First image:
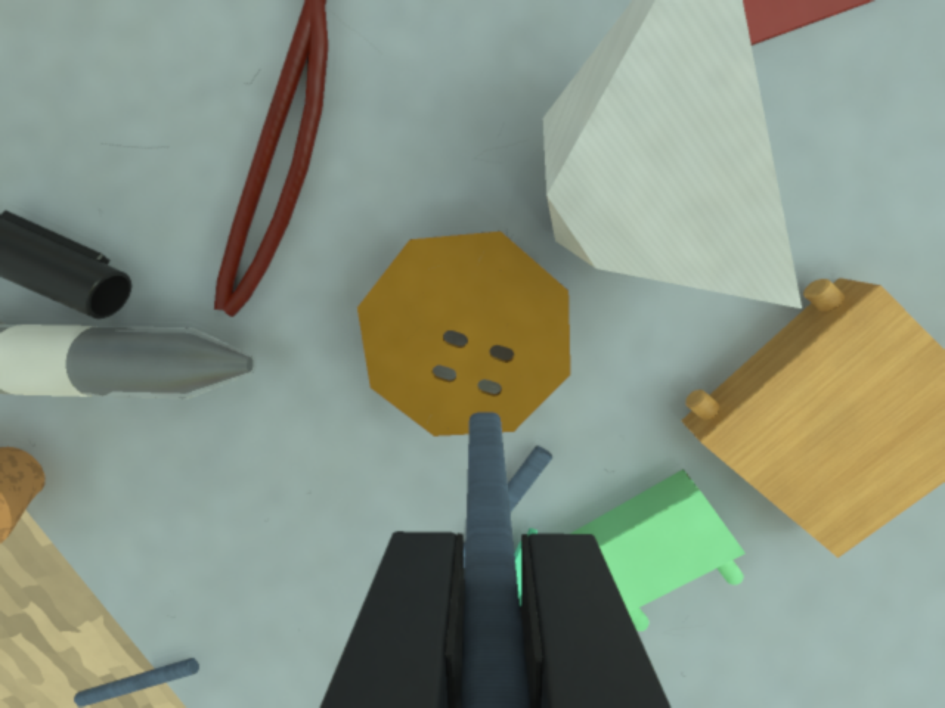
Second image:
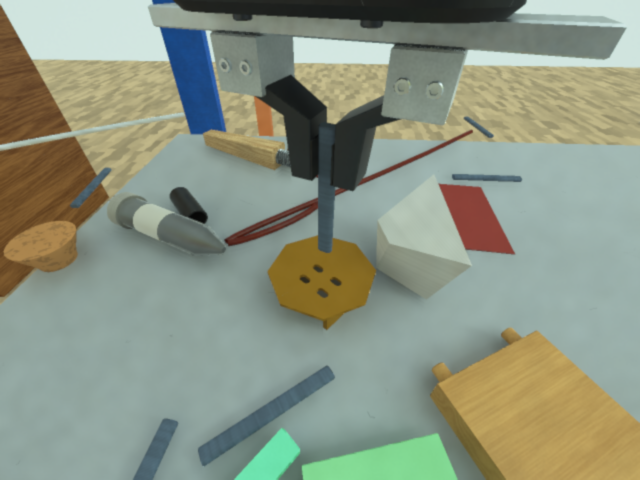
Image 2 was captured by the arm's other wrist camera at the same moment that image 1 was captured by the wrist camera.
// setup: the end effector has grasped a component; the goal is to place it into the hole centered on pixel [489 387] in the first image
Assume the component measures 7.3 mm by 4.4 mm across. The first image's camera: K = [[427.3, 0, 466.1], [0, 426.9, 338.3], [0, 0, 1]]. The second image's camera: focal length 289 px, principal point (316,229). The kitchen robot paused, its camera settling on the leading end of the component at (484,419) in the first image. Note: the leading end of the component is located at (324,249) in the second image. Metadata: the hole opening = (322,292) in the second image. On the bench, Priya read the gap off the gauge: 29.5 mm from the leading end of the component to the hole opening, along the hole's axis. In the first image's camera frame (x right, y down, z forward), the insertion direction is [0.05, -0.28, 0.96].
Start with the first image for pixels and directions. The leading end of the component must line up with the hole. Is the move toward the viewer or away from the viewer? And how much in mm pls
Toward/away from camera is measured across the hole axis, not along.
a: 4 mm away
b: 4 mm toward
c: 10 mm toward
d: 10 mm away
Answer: a

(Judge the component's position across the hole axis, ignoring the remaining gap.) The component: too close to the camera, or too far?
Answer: Too close

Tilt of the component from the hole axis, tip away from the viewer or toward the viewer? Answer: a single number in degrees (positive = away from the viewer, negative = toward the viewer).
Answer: -4

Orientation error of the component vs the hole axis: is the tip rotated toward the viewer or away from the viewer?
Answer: toward

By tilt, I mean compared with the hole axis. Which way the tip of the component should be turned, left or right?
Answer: It should be turned to the right.

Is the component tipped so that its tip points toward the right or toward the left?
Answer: Its tip points toward the left.

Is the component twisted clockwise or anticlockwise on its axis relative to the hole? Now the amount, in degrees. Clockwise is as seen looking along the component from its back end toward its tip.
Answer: anticlockwise, 19°

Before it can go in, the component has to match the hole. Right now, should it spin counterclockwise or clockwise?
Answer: clockwise
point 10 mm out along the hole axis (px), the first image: (489,401)
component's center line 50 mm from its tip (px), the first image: (492,634)
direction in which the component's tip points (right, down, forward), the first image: [0.02, -0.34, 0.94]
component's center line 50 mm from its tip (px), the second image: (327,162)
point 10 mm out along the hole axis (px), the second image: (322,281)
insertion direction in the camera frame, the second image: [0.00, 0.76, 0.65]
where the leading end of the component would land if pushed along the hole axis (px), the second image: (323,286)
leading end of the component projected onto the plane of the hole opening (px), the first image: (485,373)
